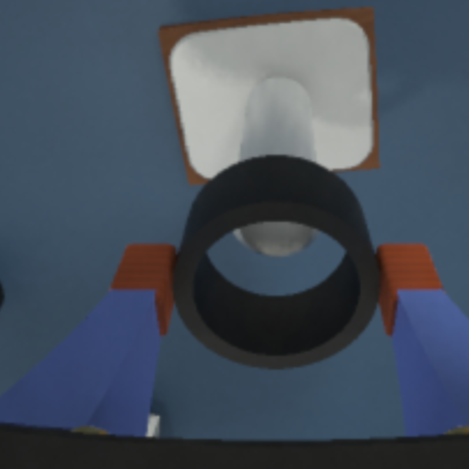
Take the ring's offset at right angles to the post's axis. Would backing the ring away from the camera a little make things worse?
Yes
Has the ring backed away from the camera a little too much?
Yes
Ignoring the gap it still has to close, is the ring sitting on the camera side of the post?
No
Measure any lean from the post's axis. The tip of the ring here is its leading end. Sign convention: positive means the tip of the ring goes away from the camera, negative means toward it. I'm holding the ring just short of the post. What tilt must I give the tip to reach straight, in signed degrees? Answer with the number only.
-4
